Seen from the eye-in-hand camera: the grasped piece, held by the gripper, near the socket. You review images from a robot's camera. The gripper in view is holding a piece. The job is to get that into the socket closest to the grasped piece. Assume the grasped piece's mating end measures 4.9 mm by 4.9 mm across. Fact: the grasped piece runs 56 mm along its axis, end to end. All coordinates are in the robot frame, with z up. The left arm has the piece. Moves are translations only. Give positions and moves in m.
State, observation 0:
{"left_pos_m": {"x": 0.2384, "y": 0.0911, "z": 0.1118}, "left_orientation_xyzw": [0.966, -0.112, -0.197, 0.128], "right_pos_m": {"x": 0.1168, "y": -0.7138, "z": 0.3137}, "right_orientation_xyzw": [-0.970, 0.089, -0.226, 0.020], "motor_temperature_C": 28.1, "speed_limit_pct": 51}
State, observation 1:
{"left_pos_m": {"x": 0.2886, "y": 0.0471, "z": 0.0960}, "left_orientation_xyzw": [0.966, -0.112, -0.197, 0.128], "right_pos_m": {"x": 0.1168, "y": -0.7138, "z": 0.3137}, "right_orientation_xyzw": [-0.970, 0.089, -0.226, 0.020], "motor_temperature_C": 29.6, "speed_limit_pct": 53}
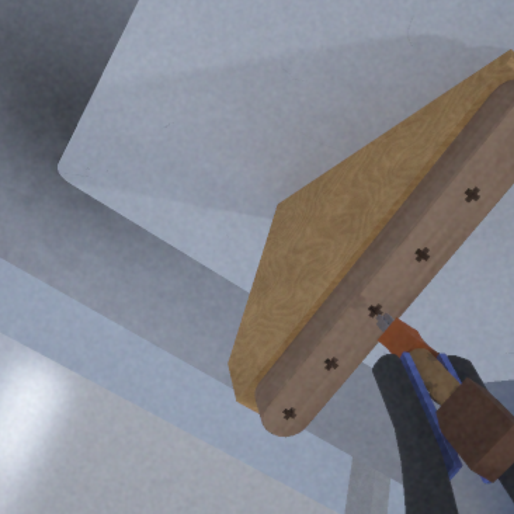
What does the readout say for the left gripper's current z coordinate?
0.0960 m
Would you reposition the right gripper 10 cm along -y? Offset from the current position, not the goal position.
{"x": 0.0000, "y": -0.1000, "z": 0.0000}
